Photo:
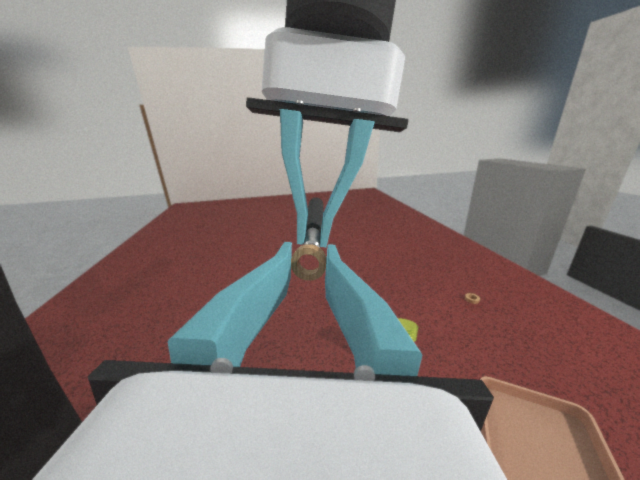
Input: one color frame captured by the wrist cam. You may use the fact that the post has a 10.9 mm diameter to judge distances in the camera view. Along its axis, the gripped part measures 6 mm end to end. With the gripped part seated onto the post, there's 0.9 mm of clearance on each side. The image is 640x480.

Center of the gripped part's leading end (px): x=309, y=260
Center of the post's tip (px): x=311, y=248
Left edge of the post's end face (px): x=305, y=248
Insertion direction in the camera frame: [0.01, -0.33, 0.94]
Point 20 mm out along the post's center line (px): x=310, y=261
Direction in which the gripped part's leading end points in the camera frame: [0.12, -0.31, 0.94]
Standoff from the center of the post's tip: 16.5 mm
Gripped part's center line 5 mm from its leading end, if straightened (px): x=309, y=264
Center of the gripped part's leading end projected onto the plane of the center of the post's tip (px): x=310, y=249

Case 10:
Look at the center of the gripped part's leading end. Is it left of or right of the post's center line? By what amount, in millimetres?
Left, 0.3 mm

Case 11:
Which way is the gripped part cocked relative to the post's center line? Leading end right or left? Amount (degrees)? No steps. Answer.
Right, 6.7°

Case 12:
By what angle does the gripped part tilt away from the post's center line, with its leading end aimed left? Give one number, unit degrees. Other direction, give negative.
-6.7
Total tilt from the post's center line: 6.7°
